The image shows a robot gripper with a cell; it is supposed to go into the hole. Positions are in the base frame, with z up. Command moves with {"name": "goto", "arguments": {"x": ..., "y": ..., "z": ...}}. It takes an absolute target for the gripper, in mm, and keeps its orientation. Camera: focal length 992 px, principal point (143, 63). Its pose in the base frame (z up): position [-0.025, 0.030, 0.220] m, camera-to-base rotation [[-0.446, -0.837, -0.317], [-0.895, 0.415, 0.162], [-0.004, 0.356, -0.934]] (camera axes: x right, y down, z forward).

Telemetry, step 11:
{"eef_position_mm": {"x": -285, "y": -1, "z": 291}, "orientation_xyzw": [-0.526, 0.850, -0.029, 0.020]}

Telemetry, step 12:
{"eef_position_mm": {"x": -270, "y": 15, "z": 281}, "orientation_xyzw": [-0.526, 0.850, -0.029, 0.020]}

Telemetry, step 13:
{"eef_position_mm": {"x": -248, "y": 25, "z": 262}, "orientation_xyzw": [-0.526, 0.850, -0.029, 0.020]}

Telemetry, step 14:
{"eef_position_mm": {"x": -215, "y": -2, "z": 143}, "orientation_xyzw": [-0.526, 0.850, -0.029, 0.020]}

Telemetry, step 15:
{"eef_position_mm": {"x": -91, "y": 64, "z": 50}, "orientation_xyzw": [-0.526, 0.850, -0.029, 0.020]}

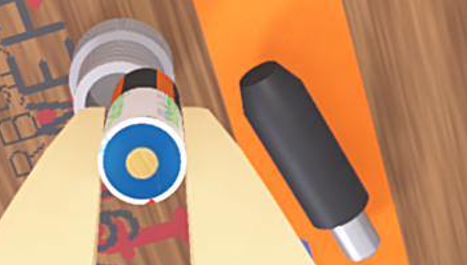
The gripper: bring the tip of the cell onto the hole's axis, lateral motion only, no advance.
{"name": "goto", "arguments": {"x": -91, "y": 70, "z": 50}}
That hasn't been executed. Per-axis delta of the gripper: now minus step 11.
{"x": 194, "y": 65, "z": -241}
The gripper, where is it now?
{"x": -91, "y": 64, "z": 50}
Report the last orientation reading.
[-0.526, 0.850, -0.029, 0.020]
